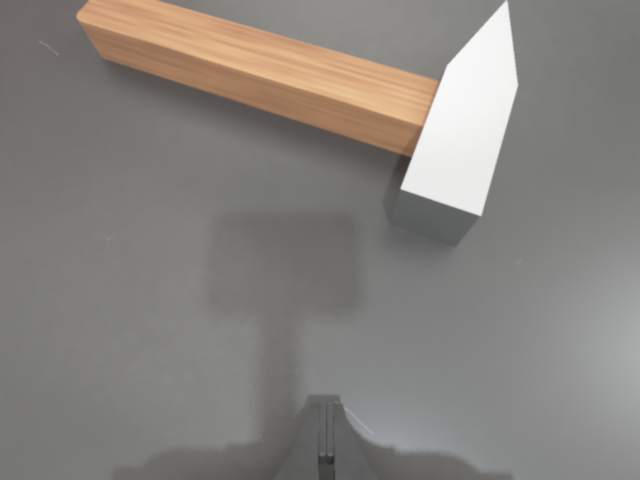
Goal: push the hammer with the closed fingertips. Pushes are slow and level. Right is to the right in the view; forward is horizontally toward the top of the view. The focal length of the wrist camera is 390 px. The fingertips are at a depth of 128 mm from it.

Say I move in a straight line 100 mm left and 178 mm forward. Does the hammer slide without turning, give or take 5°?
No.

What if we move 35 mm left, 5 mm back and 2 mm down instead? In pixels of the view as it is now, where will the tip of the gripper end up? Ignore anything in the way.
(220, 423)
